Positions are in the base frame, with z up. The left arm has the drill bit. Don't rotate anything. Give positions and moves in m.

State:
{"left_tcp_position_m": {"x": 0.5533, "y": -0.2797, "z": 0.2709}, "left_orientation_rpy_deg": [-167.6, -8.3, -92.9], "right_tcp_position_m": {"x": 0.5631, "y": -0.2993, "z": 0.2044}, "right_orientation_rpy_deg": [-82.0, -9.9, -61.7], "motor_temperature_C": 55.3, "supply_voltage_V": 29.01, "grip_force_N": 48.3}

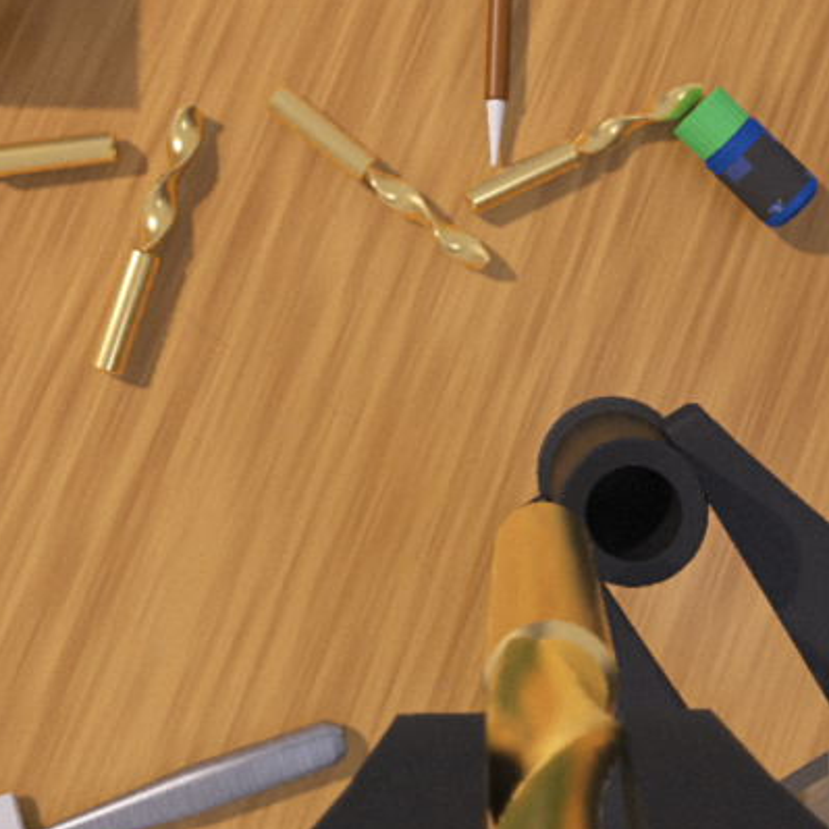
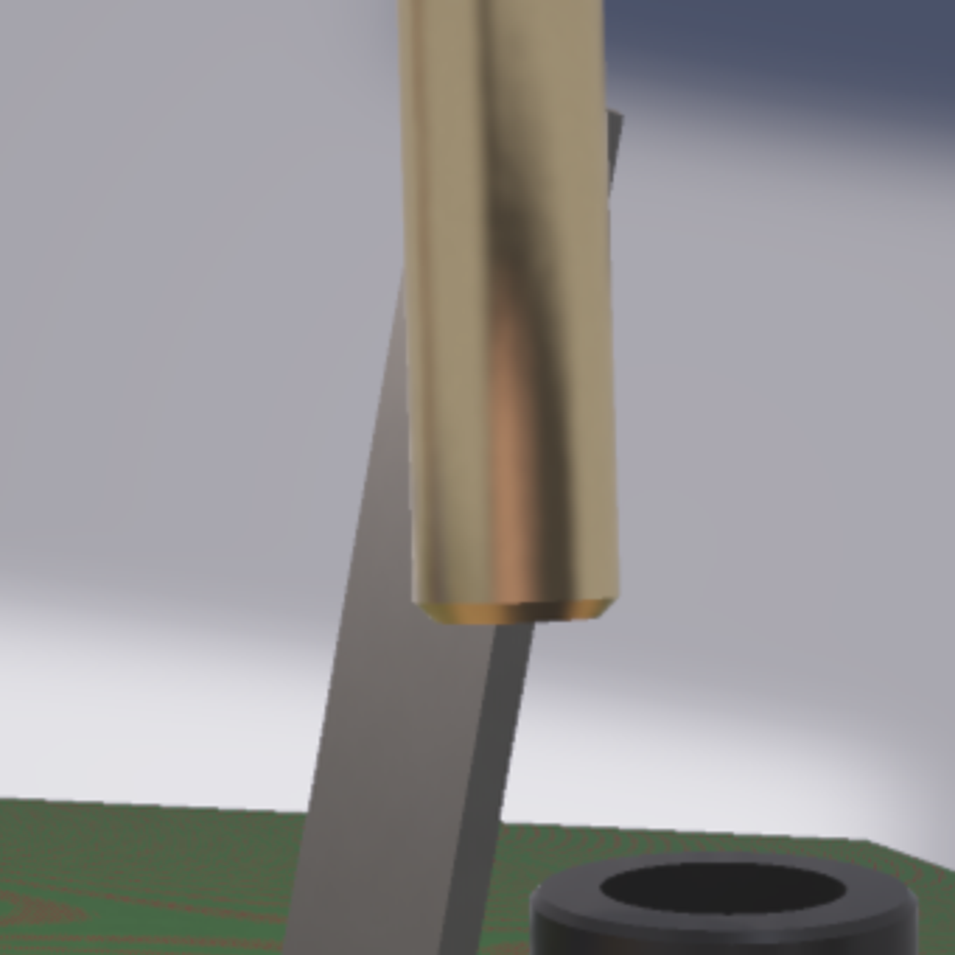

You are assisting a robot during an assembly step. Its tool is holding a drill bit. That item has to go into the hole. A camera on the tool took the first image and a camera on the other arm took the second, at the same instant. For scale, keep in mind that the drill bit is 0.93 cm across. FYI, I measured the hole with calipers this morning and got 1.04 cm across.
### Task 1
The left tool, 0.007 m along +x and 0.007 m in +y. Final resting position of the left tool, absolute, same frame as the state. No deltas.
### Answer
{"x": 0.5603, "y": -0.2727, "z": 0.2709}
